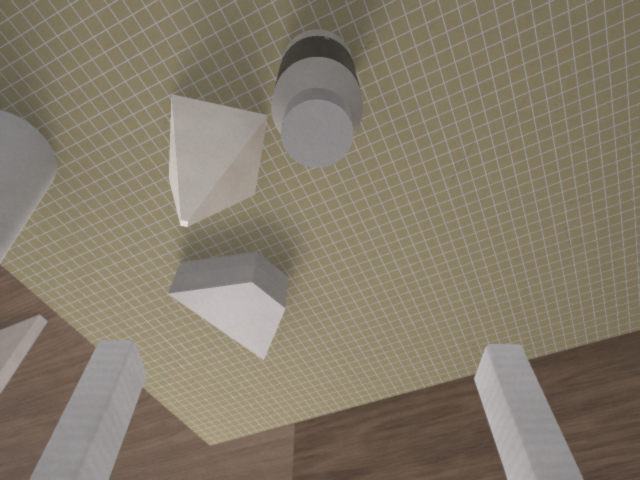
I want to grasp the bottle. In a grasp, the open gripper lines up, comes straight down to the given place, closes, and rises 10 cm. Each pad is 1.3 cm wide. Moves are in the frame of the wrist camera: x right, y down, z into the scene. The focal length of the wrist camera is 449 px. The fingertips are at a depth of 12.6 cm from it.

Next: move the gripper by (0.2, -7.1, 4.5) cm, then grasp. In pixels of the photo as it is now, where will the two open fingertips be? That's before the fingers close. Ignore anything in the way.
(193, 139) and (441, 144)

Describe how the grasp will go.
The fingers miss it, and close on air.

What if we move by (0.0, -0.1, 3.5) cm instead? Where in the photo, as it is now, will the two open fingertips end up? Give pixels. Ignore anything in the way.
(180, 329) and (444, 332)

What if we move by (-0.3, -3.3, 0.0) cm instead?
(130, 240) and (467, 244)

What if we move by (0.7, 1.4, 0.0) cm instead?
(167, 409) and (504, 412)

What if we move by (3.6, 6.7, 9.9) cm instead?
(291, 439) and (480, 440)

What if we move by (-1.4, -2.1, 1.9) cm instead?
(121, 278) and (414, 282)

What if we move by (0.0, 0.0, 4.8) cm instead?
(191, 325) and (435, 328)

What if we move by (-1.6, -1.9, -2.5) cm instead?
(25, 301) and (446, 306)

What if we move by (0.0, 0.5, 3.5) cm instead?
(180, 345) and (444, 348)
